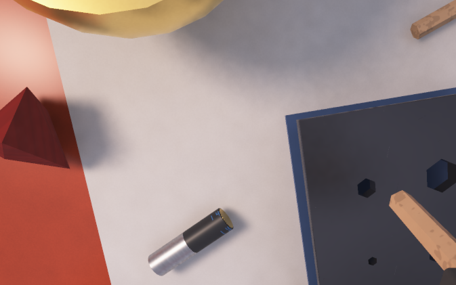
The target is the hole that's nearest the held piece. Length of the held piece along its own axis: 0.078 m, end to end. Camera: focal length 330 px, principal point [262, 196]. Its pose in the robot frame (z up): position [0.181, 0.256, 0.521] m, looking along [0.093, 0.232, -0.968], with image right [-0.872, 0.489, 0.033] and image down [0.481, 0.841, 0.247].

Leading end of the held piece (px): [399, 200]
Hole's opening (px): [366, 188]
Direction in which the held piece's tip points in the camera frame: [-0.06, -0.46, 0.89]
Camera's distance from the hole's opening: 16.1 cm
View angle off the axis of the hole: 23.2°
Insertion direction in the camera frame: [-0.03, -0.25, 0.97]
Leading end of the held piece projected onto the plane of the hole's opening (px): [365, 180]
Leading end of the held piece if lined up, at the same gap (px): [400, 210]

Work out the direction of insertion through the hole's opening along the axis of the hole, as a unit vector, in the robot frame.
[0.00, 0.00, -1.00]

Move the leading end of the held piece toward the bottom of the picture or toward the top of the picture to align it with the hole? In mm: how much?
Down, 4 mm

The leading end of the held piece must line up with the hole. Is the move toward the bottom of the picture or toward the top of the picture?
Down

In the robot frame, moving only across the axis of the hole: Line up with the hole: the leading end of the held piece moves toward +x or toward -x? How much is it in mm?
+x, 1 mm

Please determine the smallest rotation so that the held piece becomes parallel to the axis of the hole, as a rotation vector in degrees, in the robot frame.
[12, -5, 0]

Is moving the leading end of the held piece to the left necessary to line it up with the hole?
No

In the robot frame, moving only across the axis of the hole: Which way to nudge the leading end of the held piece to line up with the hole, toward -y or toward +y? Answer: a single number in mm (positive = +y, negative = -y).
4

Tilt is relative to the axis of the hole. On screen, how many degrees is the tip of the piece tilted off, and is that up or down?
12.9°, up
